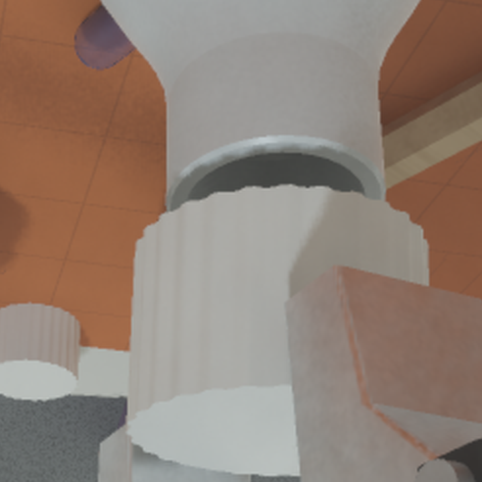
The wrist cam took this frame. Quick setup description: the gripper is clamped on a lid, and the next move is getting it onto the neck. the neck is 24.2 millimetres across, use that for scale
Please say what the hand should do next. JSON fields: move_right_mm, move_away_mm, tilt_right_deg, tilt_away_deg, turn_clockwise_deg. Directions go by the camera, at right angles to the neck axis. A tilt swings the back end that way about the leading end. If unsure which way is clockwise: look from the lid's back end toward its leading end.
{"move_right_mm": -0.2, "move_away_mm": -0.2, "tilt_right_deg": 2, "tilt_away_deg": -5, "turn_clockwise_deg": 0}
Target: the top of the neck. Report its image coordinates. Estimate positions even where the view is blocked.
[274, 206]
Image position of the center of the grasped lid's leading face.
[277, 256]
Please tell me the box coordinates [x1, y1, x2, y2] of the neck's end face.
[170, 142, 381, 260]
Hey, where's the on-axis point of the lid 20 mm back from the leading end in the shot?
[276, 430]
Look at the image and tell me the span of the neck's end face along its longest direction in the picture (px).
211 px
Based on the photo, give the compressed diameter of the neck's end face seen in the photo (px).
117 px
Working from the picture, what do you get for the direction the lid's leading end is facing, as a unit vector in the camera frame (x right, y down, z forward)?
[0.07, -0.95, 0.31]
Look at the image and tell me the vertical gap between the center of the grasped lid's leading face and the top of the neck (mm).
6.5 mm
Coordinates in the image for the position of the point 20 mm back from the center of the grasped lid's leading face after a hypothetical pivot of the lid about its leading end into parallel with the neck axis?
[283, 423]
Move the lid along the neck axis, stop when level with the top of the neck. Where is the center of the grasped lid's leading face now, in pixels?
[275, 207]
